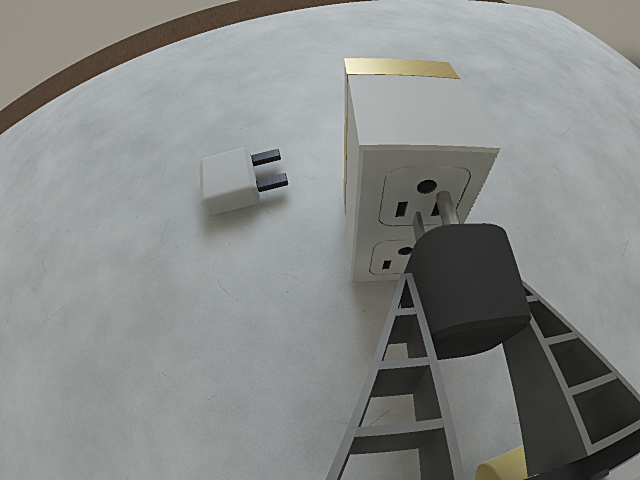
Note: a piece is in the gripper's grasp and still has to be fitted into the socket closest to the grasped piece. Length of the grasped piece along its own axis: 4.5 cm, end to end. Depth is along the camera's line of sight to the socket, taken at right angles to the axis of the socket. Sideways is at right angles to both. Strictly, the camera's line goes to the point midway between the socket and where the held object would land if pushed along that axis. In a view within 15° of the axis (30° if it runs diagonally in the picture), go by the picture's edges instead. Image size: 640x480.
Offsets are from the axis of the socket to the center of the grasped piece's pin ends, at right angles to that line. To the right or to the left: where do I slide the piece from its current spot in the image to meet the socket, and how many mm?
To the left, 4.0 mm
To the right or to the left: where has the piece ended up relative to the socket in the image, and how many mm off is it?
To the right, 4.0 mm
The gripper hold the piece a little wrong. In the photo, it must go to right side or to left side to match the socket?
Left side
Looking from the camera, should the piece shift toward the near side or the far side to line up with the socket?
Near side
